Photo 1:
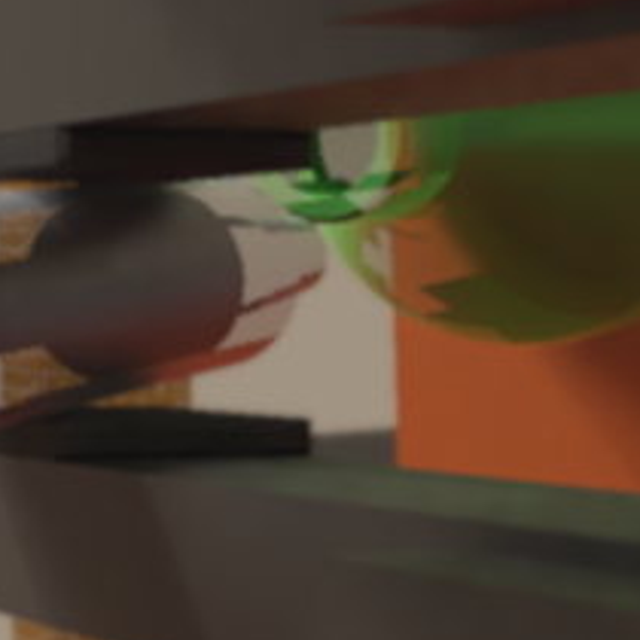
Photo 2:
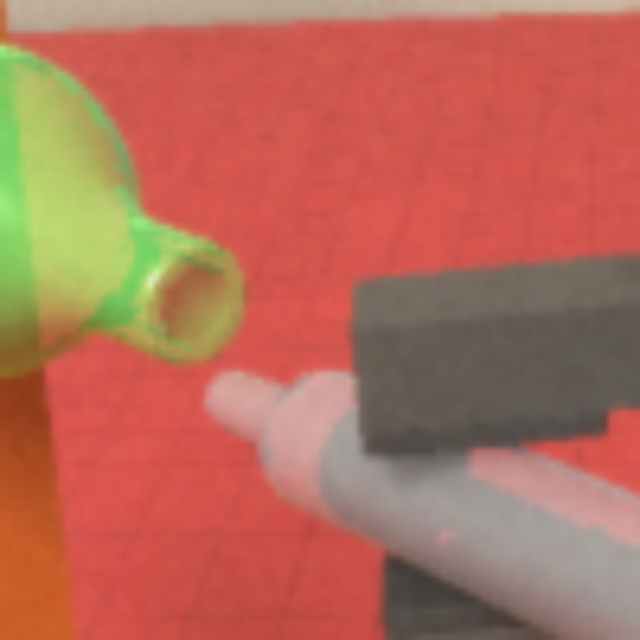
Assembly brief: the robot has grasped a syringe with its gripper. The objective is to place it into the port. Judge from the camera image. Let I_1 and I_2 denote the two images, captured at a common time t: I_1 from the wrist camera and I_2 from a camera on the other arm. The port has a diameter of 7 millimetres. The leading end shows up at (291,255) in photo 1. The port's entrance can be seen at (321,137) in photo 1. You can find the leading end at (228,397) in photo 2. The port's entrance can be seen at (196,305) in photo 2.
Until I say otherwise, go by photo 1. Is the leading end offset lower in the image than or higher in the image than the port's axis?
Lower
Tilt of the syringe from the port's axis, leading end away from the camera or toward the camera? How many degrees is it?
0°
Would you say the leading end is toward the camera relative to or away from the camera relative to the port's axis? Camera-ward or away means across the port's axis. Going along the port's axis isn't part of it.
Away
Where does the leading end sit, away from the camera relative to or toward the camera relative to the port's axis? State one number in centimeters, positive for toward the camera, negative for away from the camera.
-0.1
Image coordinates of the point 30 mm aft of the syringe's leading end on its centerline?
(58,297)
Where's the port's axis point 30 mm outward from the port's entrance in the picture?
(99,157)
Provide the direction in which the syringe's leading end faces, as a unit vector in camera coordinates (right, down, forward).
[0.54, -0.08, 0.84]
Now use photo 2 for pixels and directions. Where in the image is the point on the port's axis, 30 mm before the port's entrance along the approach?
(432,403)
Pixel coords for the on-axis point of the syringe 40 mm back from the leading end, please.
(565,551)
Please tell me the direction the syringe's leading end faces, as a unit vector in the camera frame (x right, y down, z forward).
[-0.58, -0.26, 0.77]
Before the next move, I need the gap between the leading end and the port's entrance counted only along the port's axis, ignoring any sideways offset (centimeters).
0.4 cm
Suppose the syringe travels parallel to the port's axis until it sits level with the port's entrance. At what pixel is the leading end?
(198,383)
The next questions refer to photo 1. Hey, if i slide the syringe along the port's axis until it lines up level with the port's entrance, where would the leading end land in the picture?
(318,250)
